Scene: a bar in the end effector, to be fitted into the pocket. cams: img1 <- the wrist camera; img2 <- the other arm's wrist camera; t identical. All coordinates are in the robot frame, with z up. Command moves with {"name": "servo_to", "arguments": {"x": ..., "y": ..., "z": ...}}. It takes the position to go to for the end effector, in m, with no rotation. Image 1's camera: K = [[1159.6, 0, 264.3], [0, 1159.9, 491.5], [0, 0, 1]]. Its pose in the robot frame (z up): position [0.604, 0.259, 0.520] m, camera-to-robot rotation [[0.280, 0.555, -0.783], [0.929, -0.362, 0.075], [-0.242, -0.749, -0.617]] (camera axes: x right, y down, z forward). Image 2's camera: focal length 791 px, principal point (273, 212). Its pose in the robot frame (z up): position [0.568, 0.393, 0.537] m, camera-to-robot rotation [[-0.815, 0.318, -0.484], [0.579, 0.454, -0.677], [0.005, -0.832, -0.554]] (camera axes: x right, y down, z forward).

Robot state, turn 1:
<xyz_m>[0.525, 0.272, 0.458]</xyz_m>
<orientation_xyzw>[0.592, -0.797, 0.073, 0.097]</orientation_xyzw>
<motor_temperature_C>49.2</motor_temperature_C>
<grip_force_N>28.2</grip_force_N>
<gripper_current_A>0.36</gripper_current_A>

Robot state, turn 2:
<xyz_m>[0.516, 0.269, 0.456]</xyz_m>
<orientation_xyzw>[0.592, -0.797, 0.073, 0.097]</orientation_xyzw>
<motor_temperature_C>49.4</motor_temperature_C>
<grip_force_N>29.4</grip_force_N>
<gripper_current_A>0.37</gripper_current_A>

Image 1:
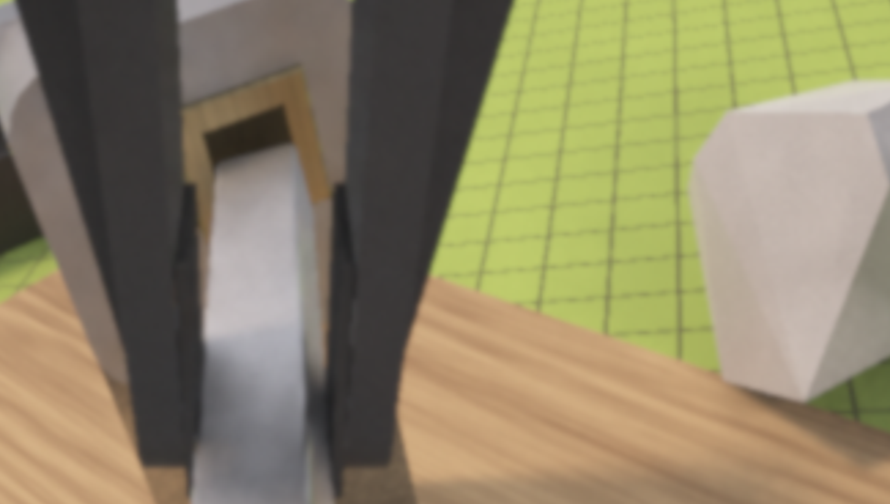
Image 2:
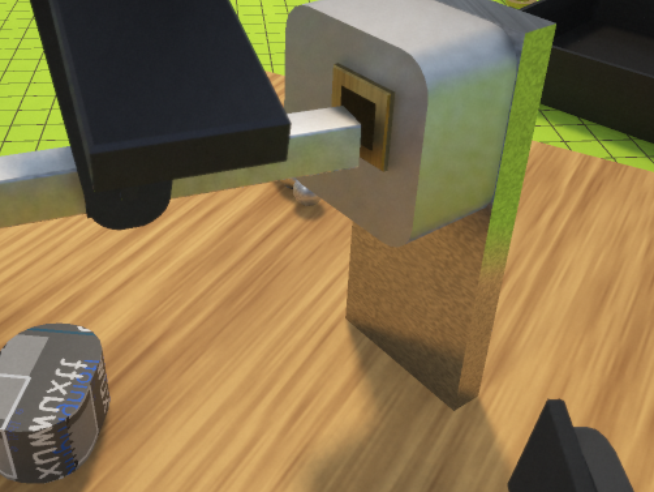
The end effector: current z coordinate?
0.456 m
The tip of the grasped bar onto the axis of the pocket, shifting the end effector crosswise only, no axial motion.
{"name": "servo_to", "arguments": {"x": 0.516, "y": 0.269, "z": 0.460}}
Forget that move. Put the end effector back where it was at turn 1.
{"name": "servo_to", "arguments": {"x": 0.525, "y": 0.272, "z": 0.458}}
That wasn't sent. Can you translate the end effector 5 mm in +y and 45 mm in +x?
{"name": "servo_to", "arguments": {"x": 0.561, "y": 0.274, "z": 0.456}}
